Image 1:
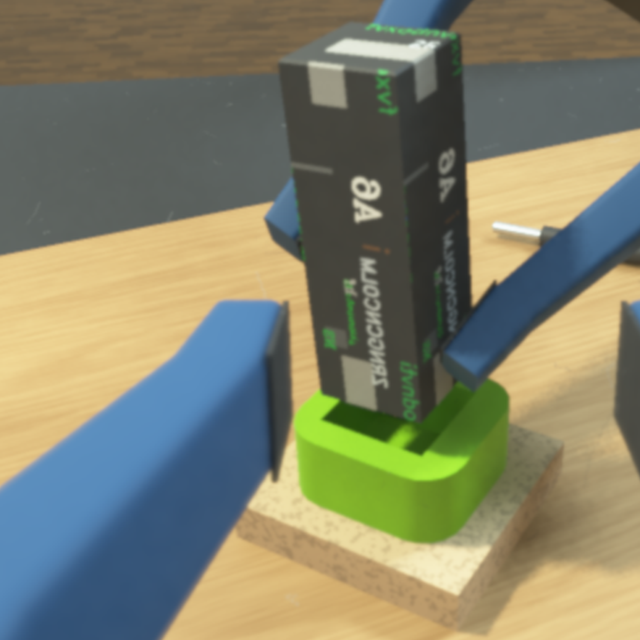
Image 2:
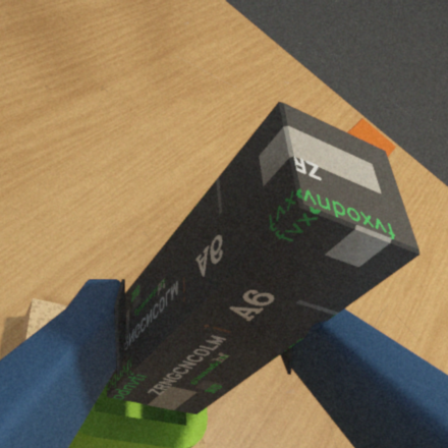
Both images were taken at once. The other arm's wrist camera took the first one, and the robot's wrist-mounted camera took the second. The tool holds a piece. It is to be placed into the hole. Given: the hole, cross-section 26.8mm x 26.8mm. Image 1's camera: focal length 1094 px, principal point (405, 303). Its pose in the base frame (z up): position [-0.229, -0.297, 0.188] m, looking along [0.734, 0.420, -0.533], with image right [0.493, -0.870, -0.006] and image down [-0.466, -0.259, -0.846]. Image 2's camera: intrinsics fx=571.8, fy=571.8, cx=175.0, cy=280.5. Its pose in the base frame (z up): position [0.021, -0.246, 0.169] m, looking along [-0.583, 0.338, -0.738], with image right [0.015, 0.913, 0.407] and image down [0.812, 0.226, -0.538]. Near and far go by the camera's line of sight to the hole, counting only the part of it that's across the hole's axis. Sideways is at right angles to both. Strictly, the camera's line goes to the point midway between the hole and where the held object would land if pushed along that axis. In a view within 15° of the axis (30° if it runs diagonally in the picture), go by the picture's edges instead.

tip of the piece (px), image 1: (399, 379)
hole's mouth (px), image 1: (399, 406)
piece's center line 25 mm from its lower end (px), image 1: (391, 285)
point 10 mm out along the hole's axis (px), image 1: (399, 371)
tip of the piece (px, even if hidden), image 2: (152, 362)
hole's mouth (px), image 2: (142, 373)
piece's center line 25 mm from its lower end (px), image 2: (197, 319)
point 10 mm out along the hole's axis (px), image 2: (156, 358)
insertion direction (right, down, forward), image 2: [-0.41, 0.54, 0.74]
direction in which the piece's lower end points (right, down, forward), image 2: [-0.47, 0.52, 0.71]
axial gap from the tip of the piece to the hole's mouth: 7.6 mm
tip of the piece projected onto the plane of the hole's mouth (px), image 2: (142, 373)
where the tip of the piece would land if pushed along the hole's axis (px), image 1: (399, 406)
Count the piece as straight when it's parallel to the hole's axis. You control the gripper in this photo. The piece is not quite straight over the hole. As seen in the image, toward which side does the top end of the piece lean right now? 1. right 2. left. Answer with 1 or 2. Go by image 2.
1
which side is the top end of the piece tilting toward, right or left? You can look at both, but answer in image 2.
right
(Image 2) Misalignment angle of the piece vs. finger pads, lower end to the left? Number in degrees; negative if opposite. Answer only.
+28
